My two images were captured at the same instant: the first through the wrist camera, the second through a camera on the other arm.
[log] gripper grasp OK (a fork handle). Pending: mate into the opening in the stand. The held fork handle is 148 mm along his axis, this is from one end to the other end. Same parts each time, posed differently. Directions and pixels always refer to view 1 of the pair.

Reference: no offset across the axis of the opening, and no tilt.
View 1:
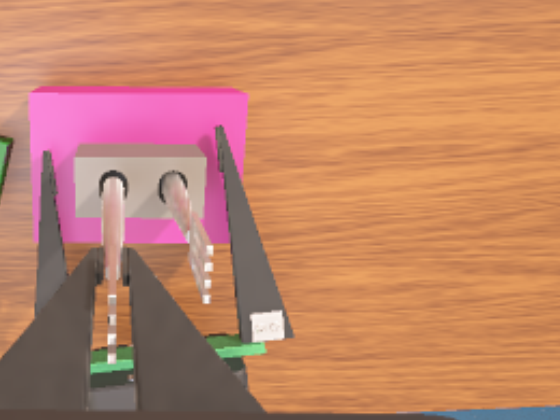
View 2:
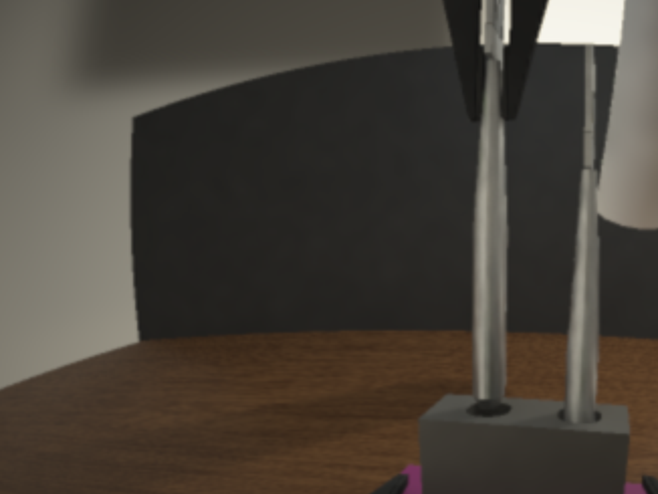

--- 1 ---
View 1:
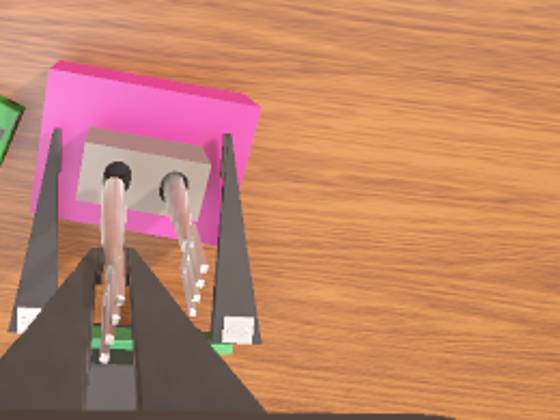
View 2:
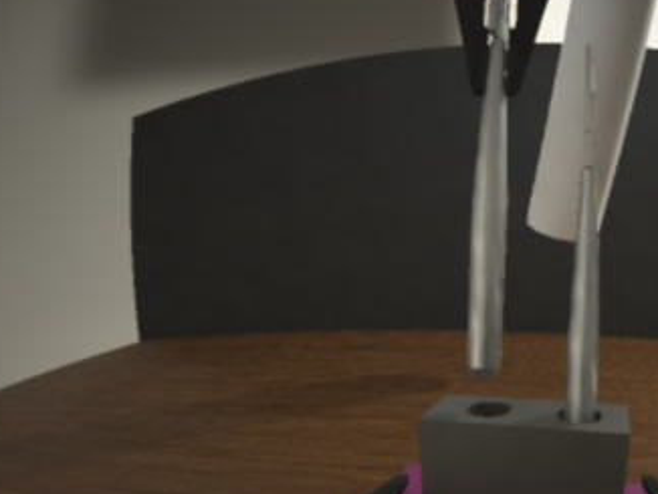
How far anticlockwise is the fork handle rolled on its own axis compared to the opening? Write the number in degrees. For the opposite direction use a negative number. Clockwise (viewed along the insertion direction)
-3

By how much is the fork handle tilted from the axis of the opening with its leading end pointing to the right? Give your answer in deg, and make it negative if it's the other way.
-1

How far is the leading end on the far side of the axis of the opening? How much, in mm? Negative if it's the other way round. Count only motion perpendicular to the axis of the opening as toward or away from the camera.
2

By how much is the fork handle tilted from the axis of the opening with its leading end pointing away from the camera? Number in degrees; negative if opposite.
4
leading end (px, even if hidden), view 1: [113, 188]
